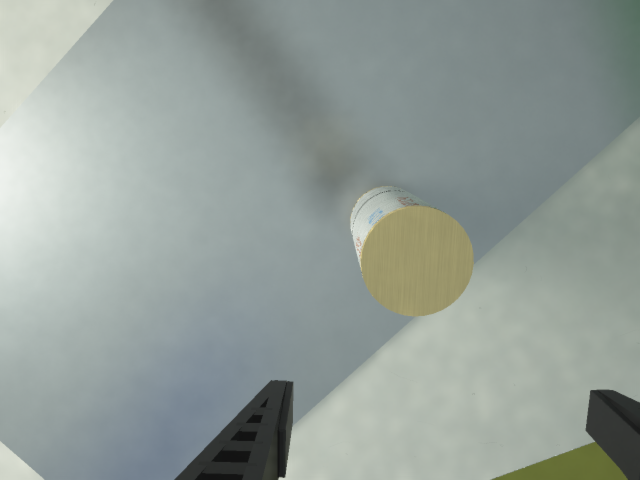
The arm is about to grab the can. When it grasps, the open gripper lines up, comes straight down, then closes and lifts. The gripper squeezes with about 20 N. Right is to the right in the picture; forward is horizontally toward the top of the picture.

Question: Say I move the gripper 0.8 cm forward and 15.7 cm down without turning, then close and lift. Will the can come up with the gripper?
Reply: No.

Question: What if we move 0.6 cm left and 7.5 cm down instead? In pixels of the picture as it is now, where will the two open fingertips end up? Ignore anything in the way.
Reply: [290, 303] and [469, 308]

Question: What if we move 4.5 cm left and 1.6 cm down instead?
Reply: [125, 370] and [381, 377]

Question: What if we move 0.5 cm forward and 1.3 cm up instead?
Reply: [288, 407] and [621, 417]

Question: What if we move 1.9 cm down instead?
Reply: [298, 367] and [550, 374]
